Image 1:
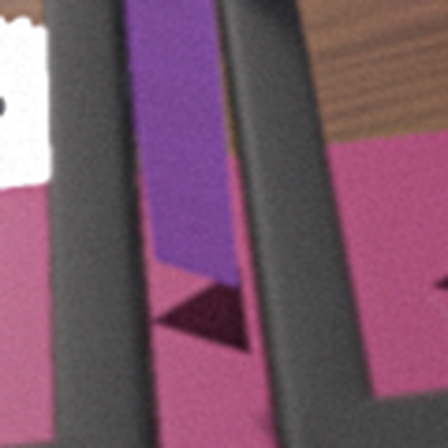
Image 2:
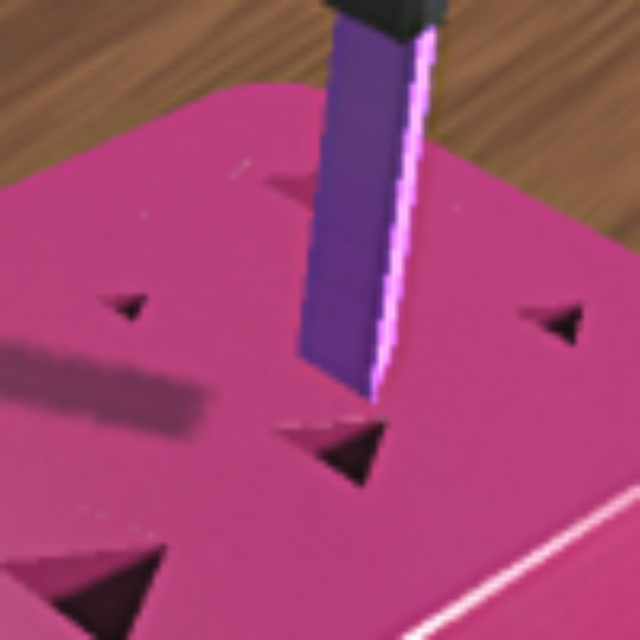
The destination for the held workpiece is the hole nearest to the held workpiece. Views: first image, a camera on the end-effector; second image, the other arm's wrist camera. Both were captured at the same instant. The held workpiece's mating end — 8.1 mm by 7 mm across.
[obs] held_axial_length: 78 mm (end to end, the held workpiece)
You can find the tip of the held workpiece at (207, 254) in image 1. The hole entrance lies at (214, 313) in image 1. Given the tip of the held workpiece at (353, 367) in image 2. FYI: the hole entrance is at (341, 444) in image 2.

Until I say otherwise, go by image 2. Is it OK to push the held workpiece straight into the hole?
Yes. It's lined up and straight, so push it straight in.
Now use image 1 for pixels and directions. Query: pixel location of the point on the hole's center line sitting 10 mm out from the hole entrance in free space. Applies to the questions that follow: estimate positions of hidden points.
(206, 240)
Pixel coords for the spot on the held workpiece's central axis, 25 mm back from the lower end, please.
(185, 47)
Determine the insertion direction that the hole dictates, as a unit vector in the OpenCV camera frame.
[0.04, 0.78, 0.62]
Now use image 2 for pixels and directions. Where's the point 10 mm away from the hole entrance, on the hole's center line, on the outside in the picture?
(354, 345)
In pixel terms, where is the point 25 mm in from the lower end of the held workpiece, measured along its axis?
(387, 100)
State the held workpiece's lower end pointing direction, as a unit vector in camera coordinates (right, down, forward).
[-0.03, 0.84, 0.54]
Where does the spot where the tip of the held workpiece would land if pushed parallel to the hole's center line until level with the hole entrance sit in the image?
(342, 445)
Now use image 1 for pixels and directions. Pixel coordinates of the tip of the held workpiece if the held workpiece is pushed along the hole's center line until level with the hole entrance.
(213, 312)
